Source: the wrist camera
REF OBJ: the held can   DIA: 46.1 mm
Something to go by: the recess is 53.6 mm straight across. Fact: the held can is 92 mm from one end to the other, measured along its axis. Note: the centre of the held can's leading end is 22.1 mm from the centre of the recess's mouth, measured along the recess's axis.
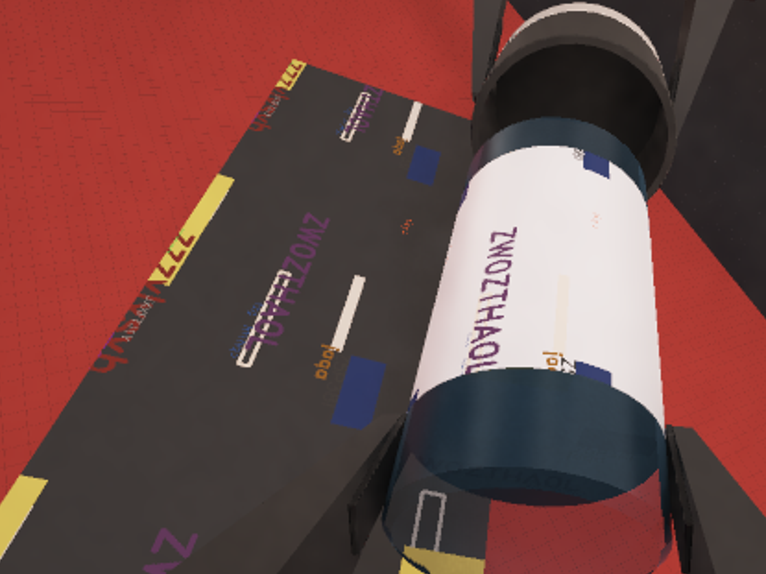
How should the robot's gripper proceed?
Swing the held can's tail end 13 degrees toward the camera, pivoting on its leading end. Shift the held can 2.7 mm right and 5.7 mm toward the camera. Then slide it straight in.
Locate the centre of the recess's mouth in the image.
[572, 140]
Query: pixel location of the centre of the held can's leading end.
[555, 190]
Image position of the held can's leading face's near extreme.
[565, 120]
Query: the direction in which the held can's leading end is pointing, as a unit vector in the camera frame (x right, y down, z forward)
[0.07, -0.69, 0.72]
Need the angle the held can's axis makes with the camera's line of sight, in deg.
38 degrees
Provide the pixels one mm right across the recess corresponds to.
3.5
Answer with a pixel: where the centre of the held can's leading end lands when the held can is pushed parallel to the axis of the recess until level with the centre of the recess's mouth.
[560, 158]
